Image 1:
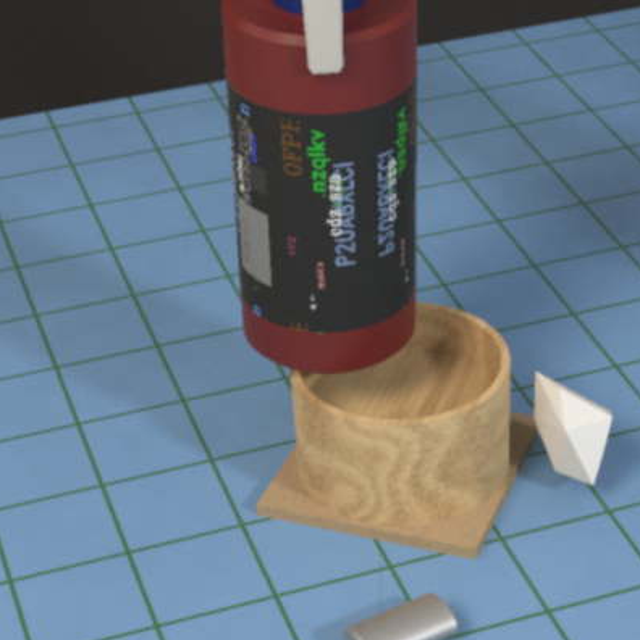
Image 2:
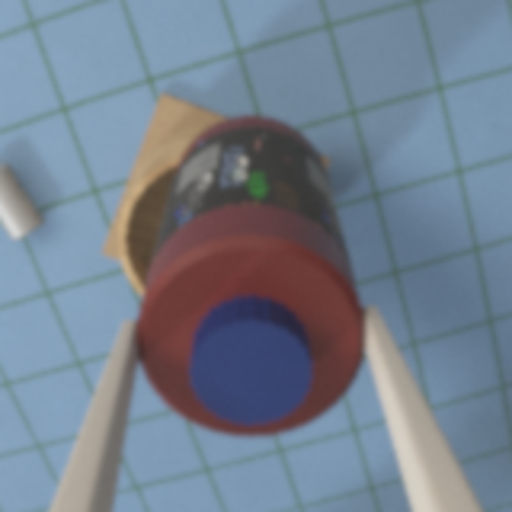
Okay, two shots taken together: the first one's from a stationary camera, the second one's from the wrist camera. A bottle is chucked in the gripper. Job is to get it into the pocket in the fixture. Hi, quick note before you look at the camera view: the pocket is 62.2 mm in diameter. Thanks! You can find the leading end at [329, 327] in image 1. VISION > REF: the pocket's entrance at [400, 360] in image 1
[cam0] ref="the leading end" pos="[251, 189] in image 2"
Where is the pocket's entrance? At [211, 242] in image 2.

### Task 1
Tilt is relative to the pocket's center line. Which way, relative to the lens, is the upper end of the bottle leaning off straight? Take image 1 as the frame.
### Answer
Toward the lens
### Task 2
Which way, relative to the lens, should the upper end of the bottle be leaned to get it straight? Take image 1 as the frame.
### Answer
Away from the lens
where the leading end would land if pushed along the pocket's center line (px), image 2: [250, 185]
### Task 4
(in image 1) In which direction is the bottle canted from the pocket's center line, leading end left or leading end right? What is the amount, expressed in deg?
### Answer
1° left
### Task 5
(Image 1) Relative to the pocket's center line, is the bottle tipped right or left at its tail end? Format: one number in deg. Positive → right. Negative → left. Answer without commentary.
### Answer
1
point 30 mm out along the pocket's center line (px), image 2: [210, 275]
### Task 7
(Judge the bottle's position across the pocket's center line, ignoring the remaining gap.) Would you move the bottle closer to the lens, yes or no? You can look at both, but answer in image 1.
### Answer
Yes
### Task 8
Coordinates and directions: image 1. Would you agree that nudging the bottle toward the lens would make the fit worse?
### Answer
No
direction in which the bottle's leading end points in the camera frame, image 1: [-0.01, 0.77, 0.64]
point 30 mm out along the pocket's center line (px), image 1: [397, 276]
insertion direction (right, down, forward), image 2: [-0.03, -0.41, 0.91]
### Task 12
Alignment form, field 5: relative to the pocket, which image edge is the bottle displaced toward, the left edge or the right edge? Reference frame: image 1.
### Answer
Left edge
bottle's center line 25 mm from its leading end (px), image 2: [251, 214]
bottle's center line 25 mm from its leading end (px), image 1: [327, 258]
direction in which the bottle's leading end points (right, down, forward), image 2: [0.00, -0.43, 0.90]
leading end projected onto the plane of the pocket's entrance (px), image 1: [330, 338]
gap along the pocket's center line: 4 mm
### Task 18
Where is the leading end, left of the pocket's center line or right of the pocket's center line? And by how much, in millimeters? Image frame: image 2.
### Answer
14 mm right
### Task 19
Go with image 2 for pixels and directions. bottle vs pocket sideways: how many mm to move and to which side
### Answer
14 mm, left
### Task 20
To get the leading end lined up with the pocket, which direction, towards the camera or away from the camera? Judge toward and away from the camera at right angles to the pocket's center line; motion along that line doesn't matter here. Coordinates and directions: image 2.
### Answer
away
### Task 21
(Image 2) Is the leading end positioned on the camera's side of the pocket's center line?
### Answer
yes
